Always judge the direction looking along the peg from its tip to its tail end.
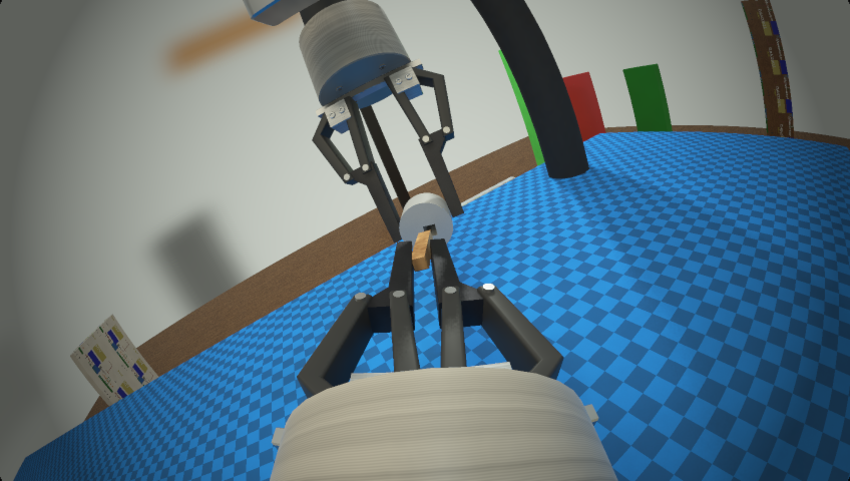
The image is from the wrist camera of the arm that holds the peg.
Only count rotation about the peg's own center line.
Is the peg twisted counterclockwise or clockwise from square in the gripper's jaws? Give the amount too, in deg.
Clockwise, 14°
